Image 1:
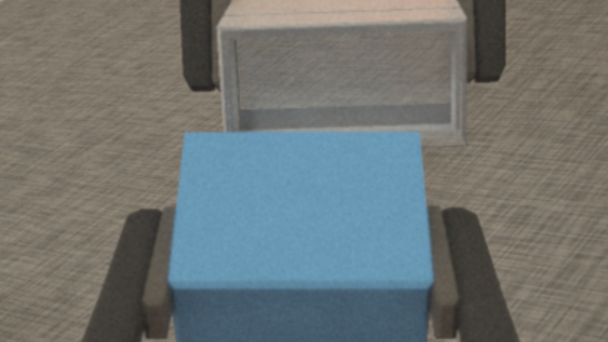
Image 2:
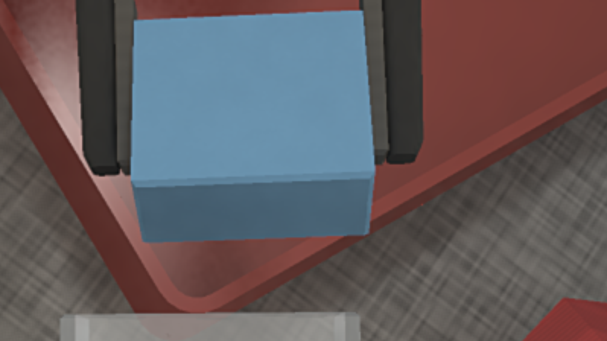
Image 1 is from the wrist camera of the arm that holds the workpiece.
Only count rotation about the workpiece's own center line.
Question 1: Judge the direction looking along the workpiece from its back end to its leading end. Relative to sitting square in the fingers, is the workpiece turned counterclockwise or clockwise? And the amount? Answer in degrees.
0°
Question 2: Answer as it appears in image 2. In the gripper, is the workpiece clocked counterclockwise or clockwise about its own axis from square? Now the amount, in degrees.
0°
